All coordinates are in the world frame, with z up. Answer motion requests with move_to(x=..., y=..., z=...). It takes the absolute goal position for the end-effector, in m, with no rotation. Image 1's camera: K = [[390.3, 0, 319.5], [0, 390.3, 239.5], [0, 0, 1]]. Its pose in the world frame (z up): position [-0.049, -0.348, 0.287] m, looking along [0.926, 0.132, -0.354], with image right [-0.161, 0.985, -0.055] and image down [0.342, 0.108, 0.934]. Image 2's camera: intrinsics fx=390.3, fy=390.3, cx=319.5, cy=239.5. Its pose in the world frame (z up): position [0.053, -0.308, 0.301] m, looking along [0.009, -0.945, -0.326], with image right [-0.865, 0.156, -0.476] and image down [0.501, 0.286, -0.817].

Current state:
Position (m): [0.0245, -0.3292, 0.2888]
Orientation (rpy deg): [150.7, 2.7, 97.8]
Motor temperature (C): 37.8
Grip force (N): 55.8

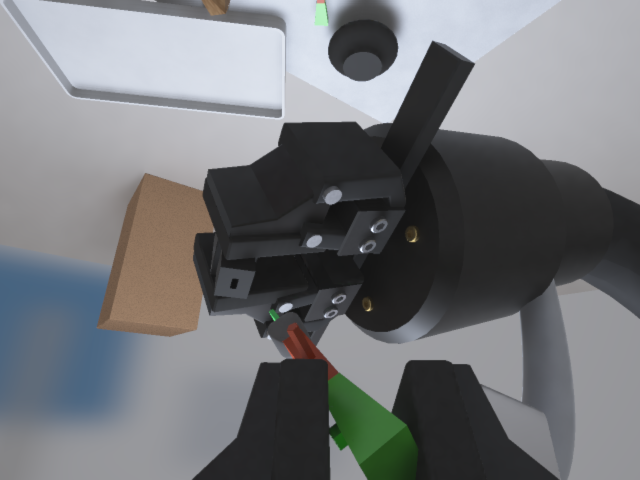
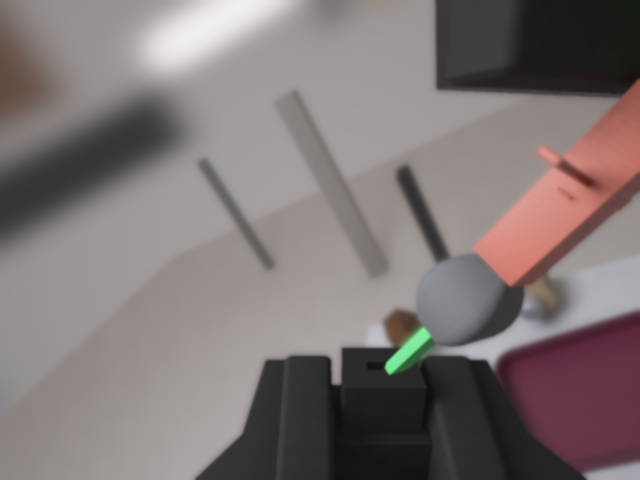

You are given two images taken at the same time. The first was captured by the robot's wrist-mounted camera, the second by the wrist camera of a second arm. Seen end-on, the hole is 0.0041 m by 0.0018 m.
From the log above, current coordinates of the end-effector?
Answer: [0.0245, -0.3292, 0.2888]
